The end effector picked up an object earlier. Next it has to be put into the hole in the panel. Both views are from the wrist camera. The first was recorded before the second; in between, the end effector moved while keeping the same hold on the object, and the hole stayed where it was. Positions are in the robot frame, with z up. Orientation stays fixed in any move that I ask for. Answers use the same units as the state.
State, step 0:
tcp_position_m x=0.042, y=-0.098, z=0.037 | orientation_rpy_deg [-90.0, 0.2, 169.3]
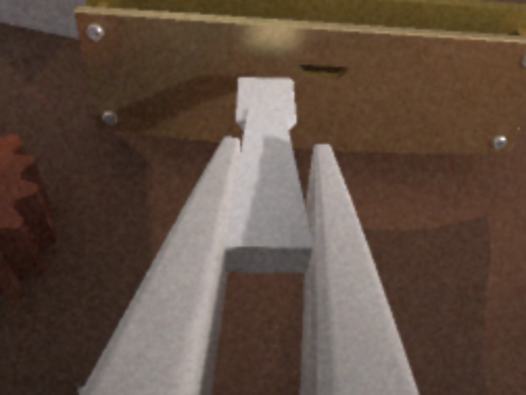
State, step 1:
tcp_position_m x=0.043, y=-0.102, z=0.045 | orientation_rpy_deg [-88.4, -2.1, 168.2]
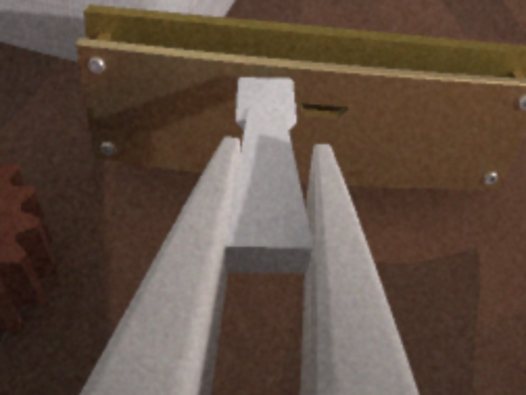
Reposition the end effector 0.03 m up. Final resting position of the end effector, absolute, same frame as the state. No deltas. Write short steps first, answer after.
Now at x=0.043, y=-0.102, z=0.045
Move by x=0.000, y=0.000, z=0.030
x: 0.043 + 0.000 = 0.043
y: -0.102 + 0.000 = -0.102
z: 0.045 + 0.030 = 0.075
=> x=0.043, y=-0.102, z=0.075
